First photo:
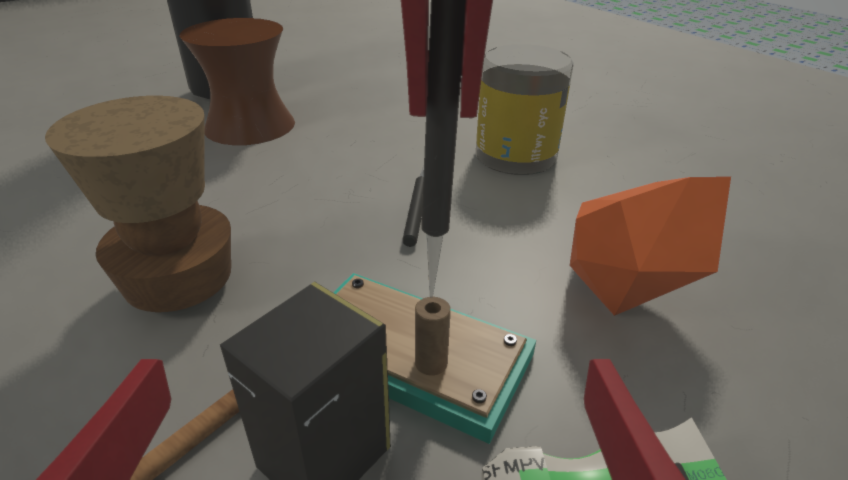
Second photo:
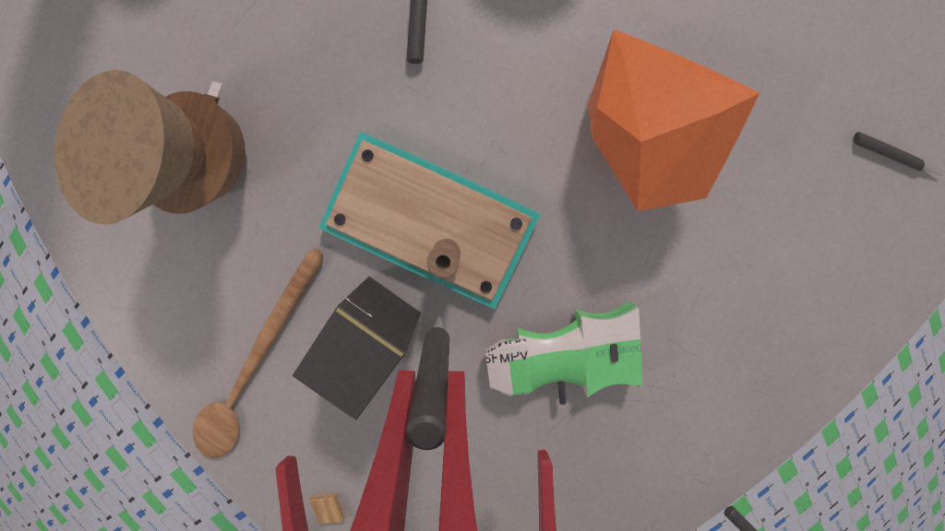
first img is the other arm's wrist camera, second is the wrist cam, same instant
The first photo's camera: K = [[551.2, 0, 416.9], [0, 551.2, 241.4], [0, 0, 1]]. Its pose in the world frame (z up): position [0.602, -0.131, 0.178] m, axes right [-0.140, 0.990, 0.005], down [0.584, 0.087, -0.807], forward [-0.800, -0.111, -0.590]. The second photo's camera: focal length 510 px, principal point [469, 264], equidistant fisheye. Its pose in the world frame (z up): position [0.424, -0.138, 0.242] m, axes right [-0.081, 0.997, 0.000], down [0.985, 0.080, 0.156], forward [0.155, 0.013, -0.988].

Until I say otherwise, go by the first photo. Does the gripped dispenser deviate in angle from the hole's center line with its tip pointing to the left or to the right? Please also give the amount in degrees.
1 deg left

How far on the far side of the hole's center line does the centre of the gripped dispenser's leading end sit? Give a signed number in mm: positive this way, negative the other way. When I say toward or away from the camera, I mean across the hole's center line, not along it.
-17.3

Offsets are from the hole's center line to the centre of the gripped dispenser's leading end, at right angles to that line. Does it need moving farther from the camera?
Yes.

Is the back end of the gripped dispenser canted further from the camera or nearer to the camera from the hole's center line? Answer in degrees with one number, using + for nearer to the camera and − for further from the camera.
0

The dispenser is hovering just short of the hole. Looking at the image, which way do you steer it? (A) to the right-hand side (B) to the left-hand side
A

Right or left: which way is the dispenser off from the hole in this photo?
It's off to the left.

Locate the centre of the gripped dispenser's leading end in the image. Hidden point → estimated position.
[431, 297]

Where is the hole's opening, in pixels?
[432, 307]

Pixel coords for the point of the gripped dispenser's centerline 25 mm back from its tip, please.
[435, 232]

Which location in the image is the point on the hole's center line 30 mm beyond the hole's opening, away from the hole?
[434, 241]

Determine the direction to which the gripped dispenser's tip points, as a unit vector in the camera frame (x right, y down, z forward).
[-0.03, 0.81, 0.59]

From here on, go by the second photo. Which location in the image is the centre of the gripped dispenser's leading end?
[439, 317]

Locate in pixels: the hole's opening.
[443, 262]

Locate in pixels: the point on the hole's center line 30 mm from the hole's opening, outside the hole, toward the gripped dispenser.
[438, 275]

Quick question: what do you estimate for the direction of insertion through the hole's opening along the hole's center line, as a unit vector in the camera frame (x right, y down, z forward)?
[0.00, -0.16, 0.99]

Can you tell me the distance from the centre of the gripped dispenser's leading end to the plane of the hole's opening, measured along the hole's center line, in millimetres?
20.7

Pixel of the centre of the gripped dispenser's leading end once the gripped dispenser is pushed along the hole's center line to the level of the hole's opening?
[442, 304]

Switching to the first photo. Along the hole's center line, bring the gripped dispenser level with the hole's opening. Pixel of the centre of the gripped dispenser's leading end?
[430, 342]

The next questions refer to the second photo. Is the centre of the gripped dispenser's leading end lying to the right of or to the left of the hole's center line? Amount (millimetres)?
0.3 mm left

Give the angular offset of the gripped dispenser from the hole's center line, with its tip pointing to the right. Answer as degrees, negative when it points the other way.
-1
